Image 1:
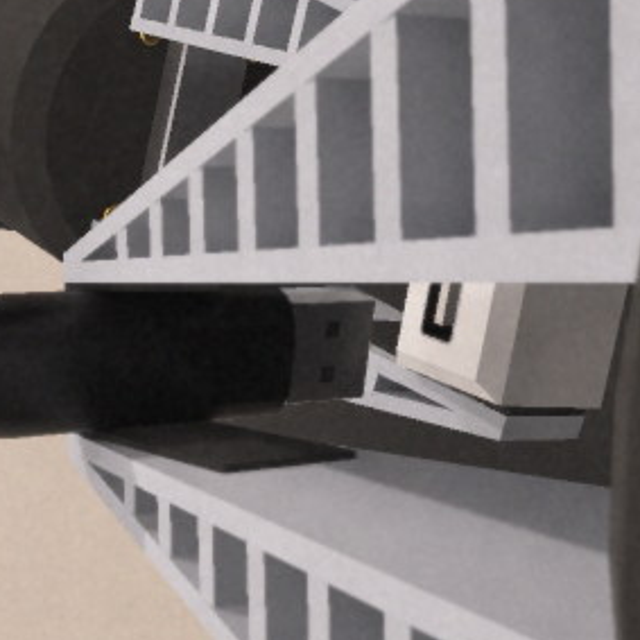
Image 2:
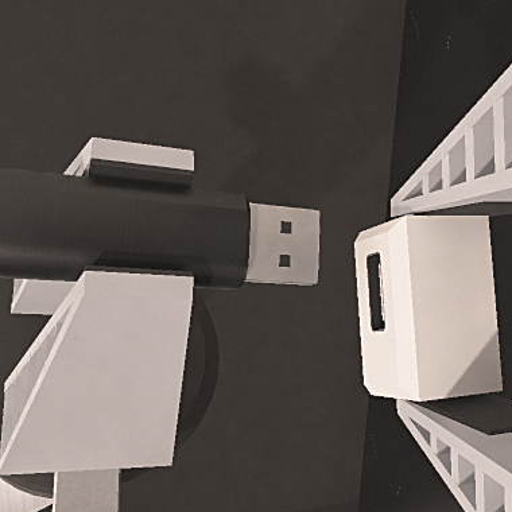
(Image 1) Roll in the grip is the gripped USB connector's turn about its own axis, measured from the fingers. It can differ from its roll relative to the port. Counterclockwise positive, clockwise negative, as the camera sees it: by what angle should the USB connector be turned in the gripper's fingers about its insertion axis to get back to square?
14°

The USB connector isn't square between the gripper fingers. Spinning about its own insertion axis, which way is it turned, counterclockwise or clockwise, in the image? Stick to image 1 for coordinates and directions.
clockwise

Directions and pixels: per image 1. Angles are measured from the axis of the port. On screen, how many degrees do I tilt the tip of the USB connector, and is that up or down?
5°, down

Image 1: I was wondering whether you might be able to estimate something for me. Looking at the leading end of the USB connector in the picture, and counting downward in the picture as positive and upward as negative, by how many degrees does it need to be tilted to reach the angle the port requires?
+5°

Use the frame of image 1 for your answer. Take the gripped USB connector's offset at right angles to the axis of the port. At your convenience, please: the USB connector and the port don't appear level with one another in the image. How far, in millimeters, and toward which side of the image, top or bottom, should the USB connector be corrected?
Toward the top, 7.4 mm

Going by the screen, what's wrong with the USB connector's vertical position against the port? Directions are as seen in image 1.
It's low

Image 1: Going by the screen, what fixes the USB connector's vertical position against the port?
Bring it higher

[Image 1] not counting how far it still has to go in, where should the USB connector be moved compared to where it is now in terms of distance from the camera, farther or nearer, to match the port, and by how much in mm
nearer, 2.0 mm
